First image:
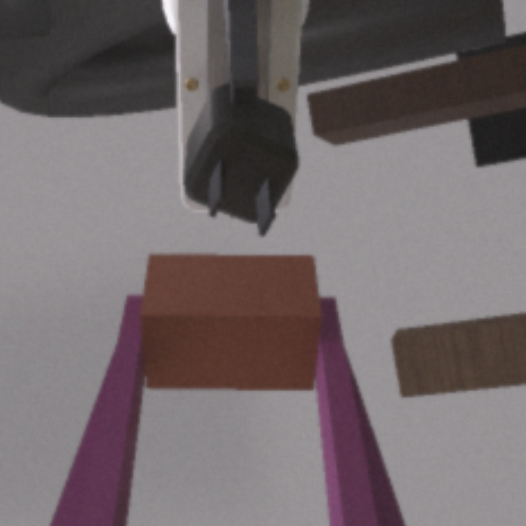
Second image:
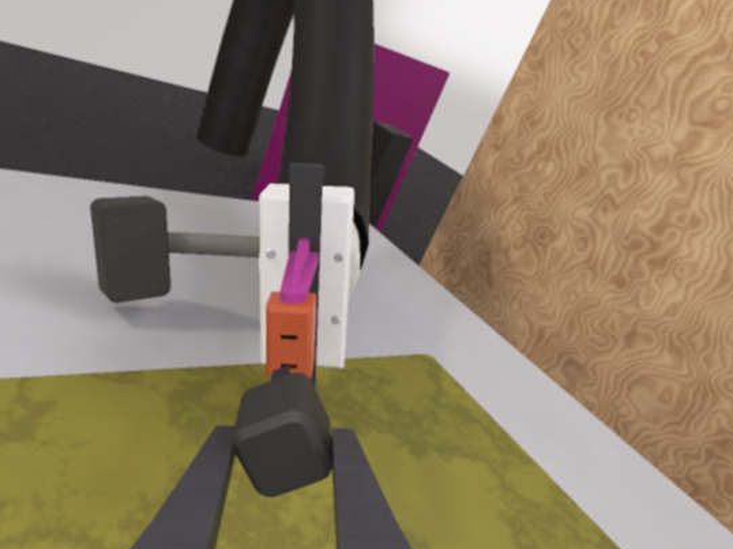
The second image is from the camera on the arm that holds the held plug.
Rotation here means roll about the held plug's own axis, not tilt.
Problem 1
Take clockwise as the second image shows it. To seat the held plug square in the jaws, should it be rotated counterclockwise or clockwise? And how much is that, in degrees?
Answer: Clockwise, 24°
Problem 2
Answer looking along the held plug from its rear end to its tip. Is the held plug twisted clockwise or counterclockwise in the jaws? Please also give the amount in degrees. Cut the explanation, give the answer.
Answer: Counterclockwise, 24°
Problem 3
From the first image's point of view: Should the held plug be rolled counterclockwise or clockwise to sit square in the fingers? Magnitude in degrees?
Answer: Counterclockwise, 24°
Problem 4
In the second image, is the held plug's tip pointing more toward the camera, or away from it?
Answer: Away
